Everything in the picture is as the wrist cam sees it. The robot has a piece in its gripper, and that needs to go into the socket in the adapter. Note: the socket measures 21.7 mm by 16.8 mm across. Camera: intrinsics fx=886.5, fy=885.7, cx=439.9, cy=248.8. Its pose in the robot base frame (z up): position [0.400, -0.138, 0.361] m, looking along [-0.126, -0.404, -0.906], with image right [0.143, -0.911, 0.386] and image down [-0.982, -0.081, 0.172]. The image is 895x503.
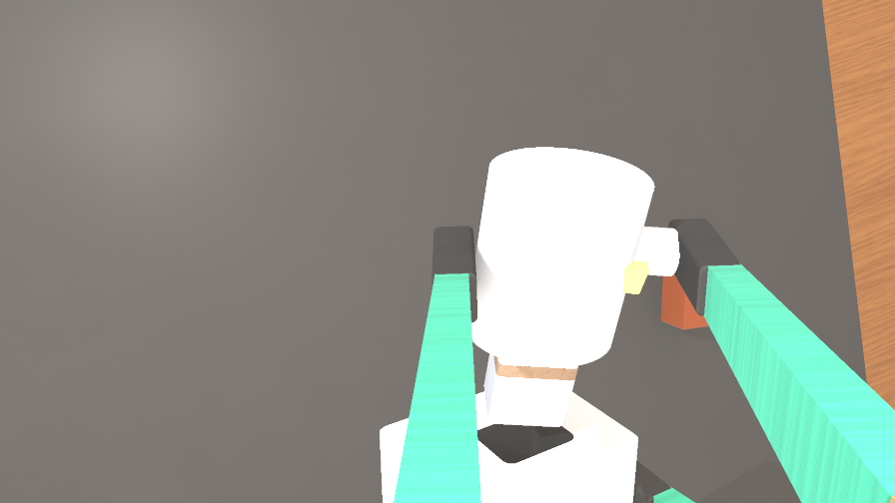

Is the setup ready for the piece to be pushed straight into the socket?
Not yet. Tilt the piece's back end 8° left and 11° away from the camera, pivoting on its leading end. Turn it 30° counterclockwise, as seen from its back end. Then push it straight in.

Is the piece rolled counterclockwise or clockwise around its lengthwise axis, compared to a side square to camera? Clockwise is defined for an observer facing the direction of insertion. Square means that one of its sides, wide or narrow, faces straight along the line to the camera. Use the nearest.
counterclockwise

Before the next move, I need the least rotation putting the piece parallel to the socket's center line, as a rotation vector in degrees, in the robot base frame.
[-3, 13, 2]

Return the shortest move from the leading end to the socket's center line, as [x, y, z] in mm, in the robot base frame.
[0.0, -0.3, 0.4]

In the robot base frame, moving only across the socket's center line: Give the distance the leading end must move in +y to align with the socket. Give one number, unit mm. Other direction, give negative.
0

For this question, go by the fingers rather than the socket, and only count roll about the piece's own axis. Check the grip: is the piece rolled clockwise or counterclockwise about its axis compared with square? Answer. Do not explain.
counterclockwise

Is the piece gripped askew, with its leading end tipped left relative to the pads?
yes
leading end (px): (522, 406)
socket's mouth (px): (523, 435)
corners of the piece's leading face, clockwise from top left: (485, 386), (554, 389), (562, 427), (489, 423)
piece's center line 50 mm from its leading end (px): (558, 240)
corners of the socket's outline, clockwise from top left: (469, 433), (537, 407), (578, 438), (508, 466)
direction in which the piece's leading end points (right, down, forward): [-0.10, 0.83, 0.55]
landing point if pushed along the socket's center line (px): (521, 435)
